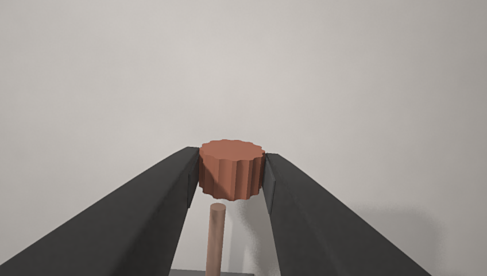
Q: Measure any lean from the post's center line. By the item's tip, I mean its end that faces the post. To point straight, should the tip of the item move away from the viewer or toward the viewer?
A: toward
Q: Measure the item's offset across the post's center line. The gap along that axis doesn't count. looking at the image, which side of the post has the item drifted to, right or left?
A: right
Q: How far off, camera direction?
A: 4.2 mm too close to the camera.
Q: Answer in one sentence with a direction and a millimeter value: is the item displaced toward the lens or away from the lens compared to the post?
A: It is displaced 4.2 mm toward the lens.
